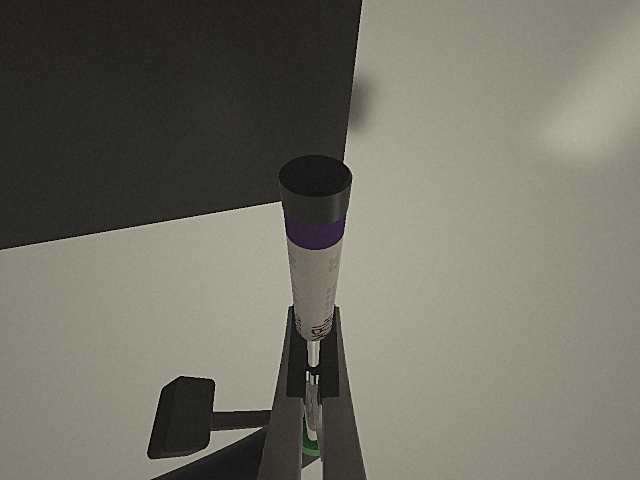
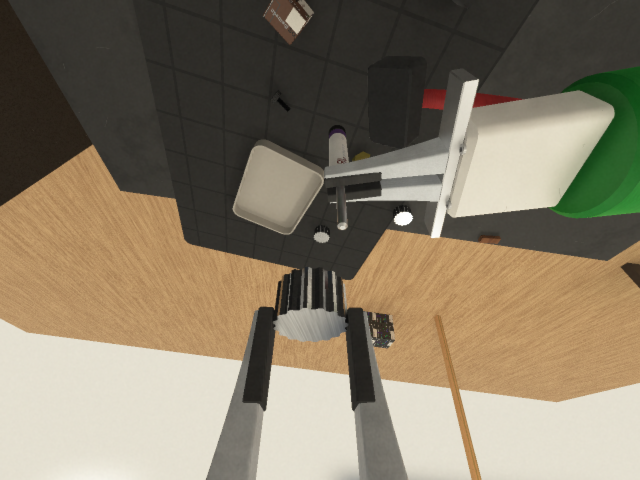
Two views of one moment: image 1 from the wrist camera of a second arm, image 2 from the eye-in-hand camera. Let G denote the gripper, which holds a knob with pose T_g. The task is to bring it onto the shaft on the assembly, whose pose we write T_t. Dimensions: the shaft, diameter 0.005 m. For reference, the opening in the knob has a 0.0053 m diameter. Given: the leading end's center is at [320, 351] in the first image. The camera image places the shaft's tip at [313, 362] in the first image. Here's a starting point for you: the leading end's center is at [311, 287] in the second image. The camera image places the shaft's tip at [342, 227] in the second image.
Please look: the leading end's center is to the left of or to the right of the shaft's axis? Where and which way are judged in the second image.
left
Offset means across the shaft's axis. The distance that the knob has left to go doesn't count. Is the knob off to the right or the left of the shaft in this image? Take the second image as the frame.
The left
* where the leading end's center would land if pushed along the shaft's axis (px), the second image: [314, 237]
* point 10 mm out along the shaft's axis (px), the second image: [343, 243]
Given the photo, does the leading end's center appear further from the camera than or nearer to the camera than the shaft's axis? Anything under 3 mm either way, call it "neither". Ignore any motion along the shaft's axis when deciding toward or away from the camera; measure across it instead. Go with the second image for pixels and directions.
further
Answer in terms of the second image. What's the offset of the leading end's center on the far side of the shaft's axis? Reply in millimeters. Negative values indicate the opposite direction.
6.4
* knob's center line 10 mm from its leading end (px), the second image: [311, 309]
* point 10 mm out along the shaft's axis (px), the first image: [313, 368]
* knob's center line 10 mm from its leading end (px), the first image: [319, 358]
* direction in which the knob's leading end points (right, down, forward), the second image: [-0.01, -0.72, 0.70]
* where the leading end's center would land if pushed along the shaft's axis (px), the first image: [321, 331]
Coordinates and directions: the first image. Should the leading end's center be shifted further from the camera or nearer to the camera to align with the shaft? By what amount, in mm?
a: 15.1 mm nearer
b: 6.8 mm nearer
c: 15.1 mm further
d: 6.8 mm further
a
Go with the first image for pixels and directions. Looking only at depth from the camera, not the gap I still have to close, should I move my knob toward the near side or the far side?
Toward the near side.
